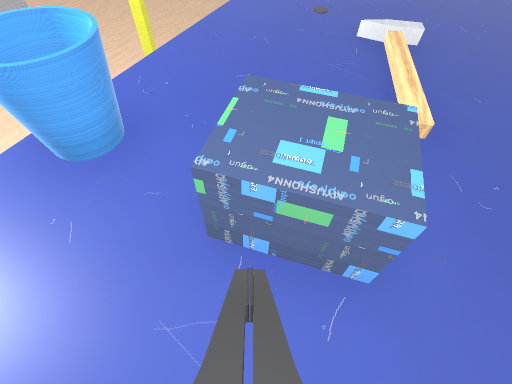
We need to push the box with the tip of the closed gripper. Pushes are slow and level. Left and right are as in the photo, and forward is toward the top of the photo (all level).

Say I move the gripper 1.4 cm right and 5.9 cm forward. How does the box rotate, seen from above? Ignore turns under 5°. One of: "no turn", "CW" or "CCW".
CW
